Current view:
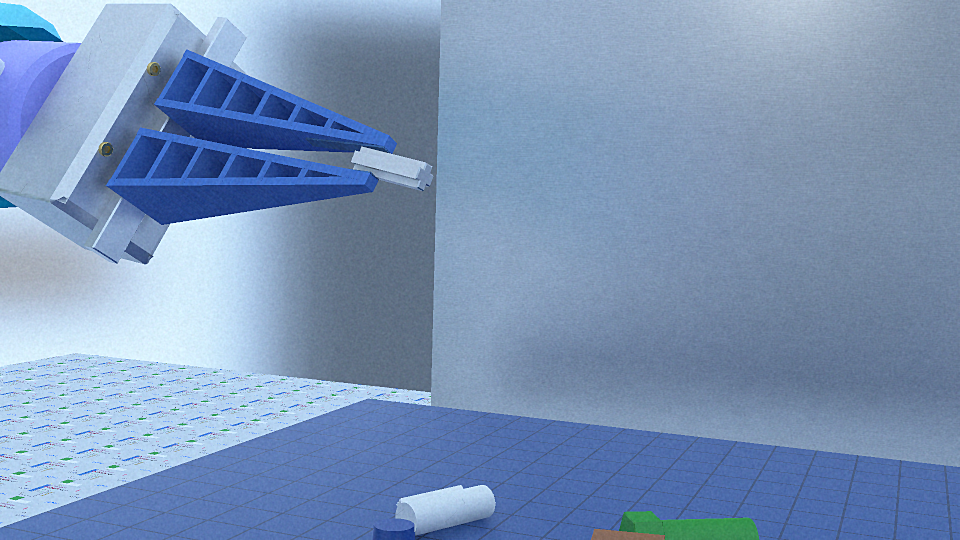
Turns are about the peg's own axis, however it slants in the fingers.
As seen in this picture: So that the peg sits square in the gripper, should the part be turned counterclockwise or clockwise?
Clockwise

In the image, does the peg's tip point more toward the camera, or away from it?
Toward
